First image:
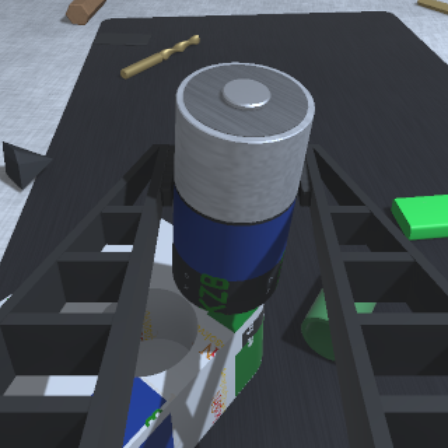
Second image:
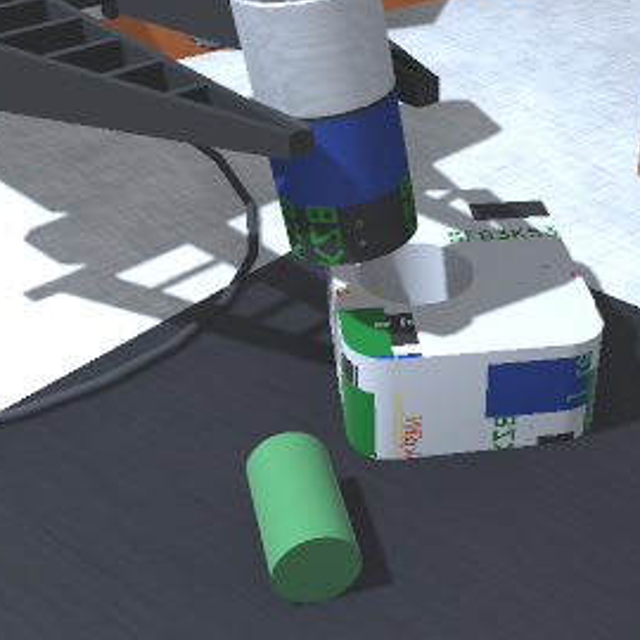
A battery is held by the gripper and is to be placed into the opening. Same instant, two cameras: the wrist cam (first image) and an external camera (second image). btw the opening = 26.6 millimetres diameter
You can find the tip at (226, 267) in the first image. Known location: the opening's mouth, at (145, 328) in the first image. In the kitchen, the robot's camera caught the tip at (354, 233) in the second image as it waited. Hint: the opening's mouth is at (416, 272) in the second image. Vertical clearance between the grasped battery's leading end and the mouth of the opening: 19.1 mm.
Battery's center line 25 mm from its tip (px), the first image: (234, 193)
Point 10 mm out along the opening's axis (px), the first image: (142, 301)
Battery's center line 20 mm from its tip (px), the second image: (335, 140)
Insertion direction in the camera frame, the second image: [-0.05, 0.81, 0.59]
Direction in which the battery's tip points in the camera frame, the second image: [0.10, 0.81, 0.58]
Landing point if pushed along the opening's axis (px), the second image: (357, 312)
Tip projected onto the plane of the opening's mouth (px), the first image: (226, 321)
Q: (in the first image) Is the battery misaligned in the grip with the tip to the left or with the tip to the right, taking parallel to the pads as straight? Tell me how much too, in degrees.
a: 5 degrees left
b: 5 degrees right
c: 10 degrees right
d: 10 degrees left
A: a
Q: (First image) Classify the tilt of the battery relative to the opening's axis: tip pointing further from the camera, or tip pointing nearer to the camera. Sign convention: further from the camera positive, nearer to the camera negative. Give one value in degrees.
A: 8
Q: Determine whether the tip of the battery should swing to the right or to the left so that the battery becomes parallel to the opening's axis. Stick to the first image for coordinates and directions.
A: Right
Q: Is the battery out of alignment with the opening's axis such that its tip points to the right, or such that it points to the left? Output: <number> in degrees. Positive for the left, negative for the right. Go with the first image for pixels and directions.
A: 4
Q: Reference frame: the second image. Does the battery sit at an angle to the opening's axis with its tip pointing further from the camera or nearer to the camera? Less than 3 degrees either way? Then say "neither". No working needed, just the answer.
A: neither
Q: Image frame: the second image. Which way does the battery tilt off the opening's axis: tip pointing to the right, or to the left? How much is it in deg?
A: 8 degrees right
